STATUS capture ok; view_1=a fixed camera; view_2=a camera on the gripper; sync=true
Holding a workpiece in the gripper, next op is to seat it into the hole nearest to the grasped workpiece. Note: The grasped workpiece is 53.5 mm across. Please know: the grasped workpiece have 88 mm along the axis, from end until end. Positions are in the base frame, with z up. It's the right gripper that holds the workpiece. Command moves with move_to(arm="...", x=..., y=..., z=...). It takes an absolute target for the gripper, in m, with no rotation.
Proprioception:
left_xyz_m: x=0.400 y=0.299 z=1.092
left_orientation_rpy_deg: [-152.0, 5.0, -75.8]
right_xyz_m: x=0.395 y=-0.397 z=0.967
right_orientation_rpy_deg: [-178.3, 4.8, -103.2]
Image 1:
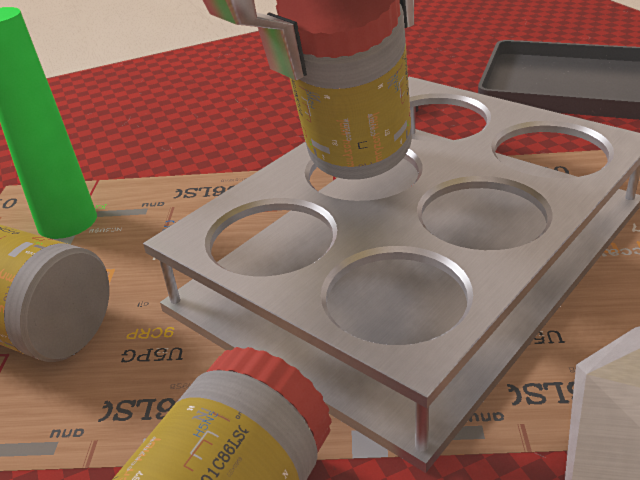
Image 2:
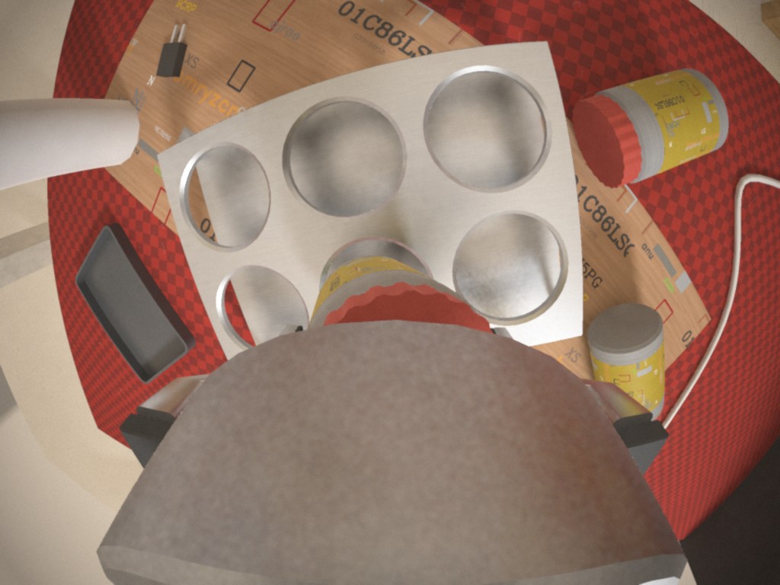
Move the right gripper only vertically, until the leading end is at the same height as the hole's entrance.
move_to(arm="right", x=0.395, y=-0.397, z=0.952)
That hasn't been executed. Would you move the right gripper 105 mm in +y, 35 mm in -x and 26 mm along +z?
move_to(arm="right", x=0.360, y=-0.292, z=0.993)
